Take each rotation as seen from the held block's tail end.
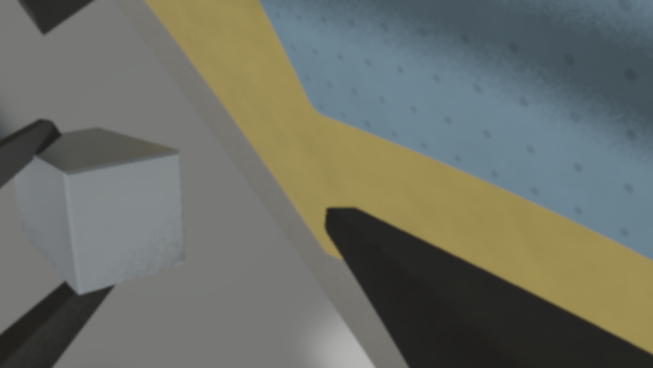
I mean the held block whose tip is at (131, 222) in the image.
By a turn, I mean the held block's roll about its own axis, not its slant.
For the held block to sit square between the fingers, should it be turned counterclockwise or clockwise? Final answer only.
Clockwise
